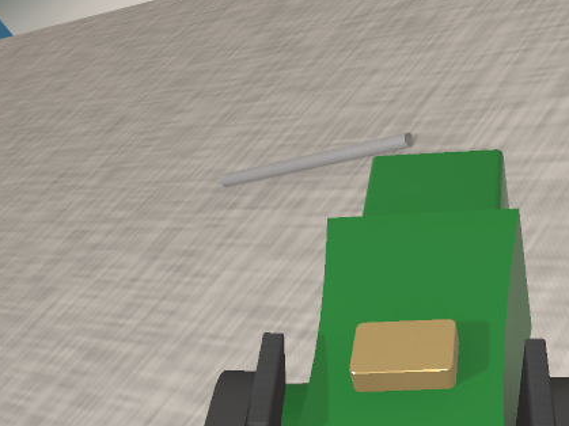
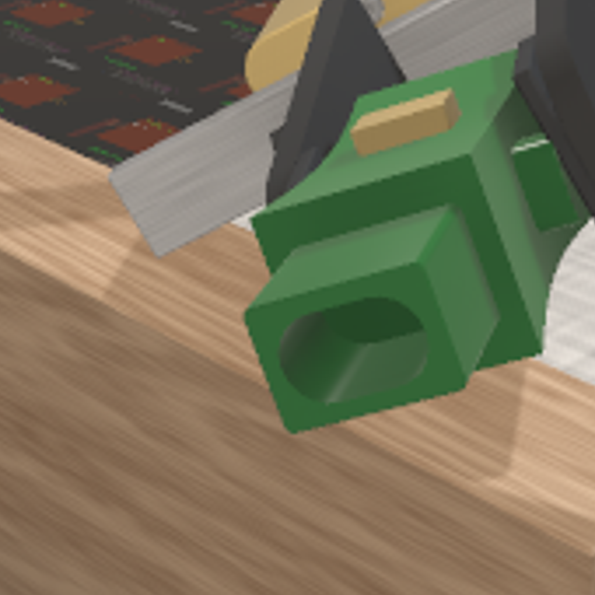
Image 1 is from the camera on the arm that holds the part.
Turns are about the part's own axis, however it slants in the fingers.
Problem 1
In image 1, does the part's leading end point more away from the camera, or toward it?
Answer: away

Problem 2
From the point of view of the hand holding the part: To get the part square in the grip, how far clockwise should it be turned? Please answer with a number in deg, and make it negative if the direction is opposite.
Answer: 9
